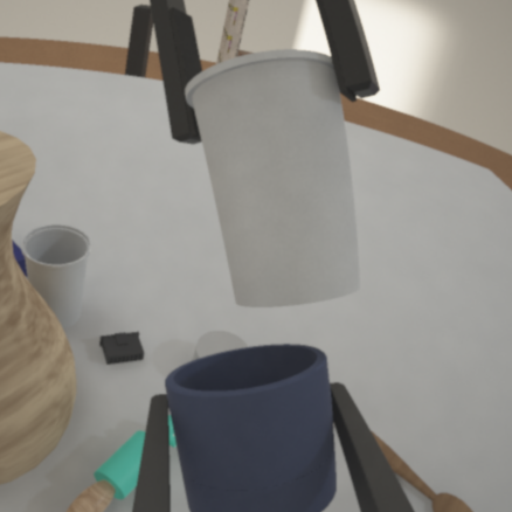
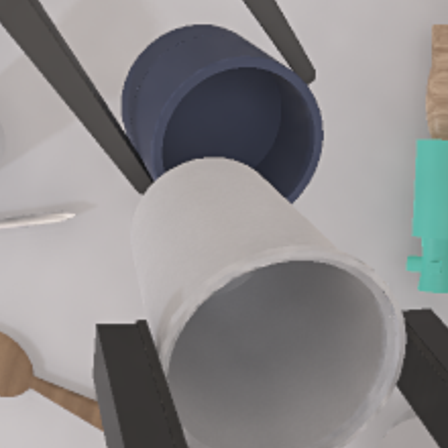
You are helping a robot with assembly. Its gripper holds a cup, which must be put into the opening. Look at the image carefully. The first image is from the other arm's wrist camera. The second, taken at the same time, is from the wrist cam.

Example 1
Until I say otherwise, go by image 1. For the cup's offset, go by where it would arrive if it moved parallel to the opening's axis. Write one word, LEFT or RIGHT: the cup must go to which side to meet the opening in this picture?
LEFT
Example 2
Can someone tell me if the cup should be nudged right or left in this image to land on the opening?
It should be nudged left.
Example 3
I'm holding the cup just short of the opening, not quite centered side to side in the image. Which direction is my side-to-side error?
Rightward.
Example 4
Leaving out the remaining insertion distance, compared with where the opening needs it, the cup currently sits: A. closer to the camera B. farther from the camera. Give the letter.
B
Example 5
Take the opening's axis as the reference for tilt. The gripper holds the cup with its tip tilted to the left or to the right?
The tip is tilted to the left.
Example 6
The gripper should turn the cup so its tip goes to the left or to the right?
So the tip goes to the right.
